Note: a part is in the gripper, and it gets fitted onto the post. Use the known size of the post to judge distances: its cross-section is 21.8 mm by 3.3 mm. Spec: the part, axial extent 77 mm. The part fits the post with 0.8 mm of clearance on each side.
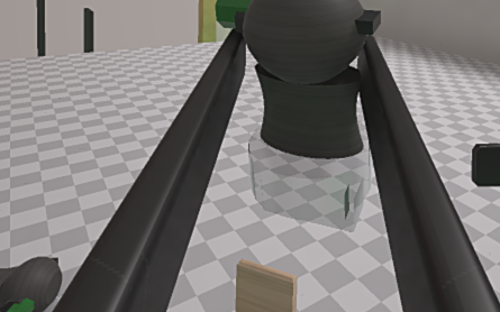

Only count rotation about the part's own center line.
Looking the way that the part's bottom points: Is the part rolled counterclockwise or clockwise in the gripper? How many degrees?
22° clockwise
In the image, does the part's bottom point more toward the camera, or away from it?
Away
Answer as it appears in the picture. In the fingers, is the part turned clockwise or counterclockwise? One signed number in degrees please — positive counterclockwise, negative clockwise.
-22
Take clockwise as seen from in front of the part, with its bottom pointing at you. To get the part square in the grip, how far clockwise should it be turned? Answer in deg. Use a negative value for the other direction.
22
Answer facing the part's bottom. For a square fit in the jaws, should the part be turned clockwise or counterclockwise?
Clockwise
